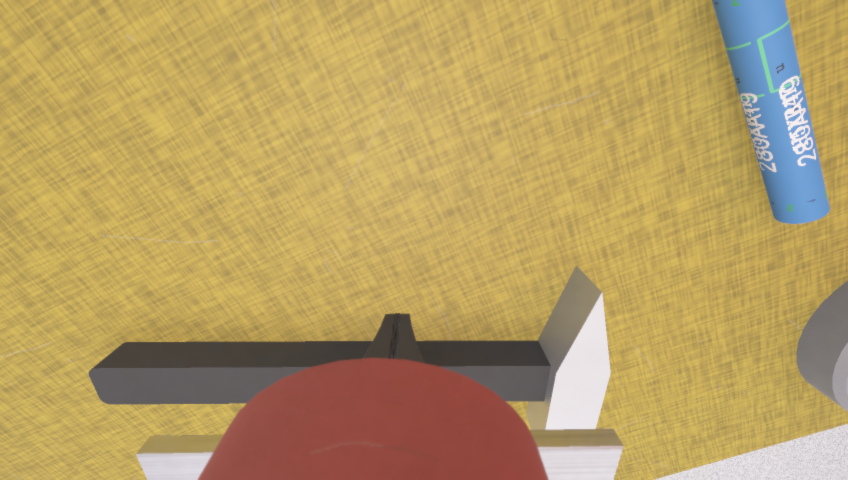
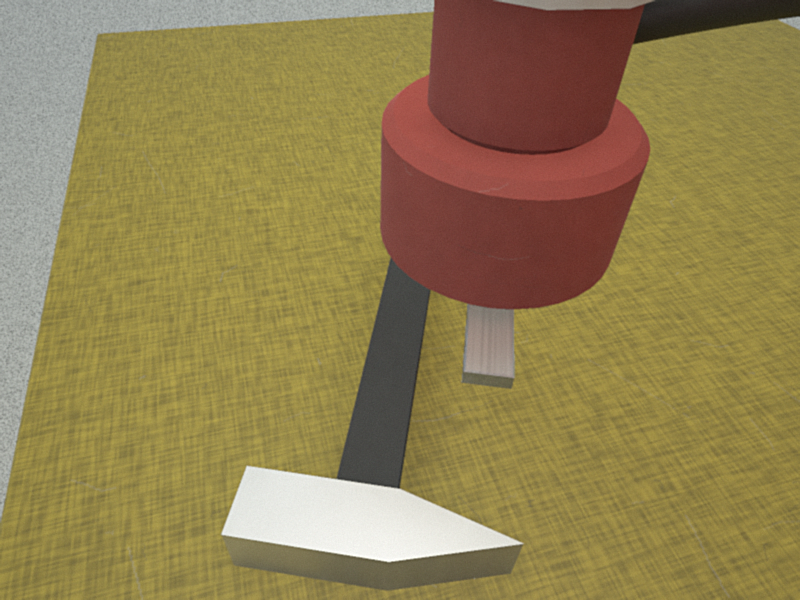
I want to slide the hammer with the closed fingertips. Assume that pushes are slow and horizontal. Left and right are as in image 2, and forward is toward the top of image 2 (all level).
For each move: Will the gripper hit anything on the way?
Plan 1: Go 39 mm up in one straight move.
No.
